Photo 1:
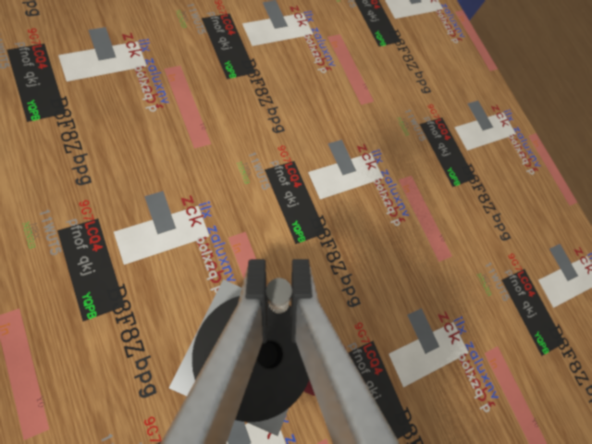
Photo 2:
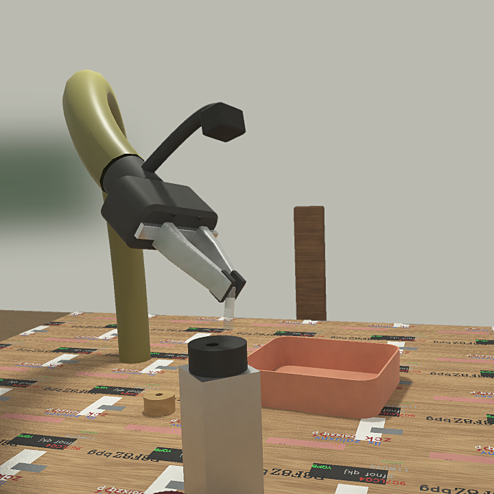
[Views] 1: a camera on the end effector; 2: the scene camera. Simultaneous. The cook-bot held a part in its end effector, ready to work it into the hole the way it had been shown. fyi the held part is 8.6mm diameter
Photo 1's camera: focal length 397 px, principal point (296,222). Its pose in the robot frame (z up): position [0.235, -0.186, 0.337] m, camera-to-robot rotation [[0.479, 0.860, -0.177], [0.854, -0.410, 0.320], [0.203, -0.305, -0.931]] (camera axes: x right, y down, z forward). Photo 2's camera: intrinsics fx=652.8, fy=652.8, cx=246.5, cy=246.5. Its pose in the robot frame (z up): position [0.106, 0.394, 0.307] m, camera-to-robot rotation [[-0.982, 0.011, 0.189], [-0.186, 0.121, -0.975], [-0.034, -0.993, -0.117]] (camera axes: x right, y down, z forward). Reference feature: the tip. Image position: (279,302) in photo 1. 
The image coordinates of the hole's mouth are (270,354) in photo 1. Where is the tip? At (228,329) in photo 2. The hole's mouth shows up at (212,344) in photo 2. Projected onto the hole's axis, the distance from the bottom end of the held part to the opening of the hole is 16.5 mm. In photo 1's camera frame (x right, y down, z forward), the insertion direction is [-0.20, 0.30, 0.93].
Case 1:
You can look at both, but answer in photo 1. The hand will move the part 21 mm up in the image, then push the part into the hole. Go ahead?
Not yet. That move goes the wrong way. Tilt the part's tail end 9° right, pivoting on its tip. Shift the part 21 mm down in the image. Then slide it straight in.
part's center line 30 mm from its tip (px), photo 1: (278,293)
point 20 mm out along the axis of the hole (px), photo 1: (277,354)
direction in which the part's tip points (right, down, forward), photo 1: [-0.04, 0.30, 0.95]
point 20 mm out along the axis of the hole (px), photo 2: (211,322)
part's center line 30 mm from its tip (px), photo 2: (230,295)
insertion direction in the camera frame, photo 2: [0.03, 0.99, 0.12]
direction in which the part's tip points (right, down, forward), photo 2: [-0.06, 1.00, -0.01]
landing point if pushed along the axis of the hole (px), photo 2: (228,348)
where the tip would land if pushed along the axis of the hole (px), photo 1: (273,307)
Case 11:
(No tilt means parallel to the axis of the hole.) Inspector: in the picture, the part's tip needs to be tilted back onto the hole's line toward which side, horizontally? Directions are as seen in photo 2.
Right
